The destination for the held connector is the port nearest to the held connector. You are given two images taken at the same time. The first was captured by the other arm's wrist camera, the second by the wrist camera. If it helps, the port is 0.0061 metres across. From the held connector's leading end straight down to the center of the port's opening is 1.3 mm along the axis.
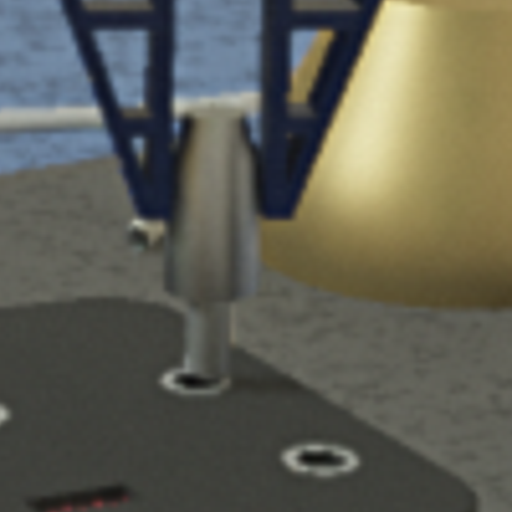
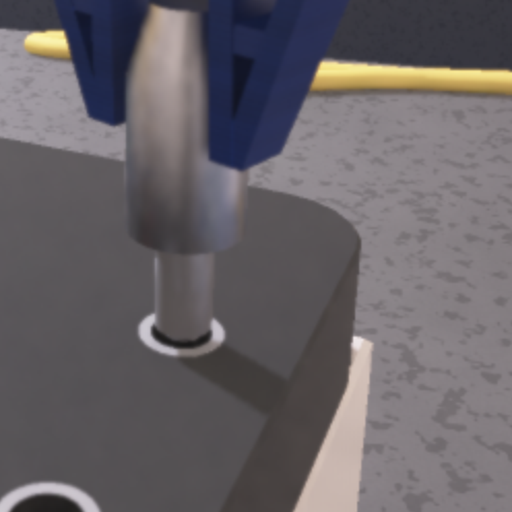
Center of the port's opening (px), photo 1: (196, 381)
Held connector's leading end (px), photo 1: (207, 374)
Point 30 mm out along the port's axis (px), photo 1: (206, 141)
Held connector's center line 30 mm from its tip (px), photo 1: (214, 133)
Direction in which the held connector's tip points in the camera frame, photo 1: [-0.04, 0.96, 0.27]
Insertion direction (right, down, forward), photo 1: [-0.05, 0.96, 0.27]
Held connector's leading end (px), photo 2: (182, 330)
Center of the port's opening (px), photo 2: (181, 332)
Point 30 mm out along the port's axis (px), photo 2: (192, 39)
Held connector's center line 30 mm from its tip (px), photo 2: (190, 30)
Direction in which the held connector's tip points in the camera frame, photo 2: [0.00, 0.96, 0.29]
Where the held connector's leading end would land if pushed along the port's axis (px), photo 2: (182, 341)
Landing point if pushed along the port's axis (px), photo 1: (207, 384)
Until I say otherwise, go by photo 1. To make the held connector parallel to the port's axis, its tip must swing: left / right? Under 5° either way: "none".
none
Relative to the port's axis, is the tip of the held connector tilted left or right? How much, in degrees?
Right, 1°
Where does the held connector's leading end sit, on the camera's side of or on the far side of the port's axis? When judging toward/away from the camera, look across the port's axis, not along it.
Camera's side
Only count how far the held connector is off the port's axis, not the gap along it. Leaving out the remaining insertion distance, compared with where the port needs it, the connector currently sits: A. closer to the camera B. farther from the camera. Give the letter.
A
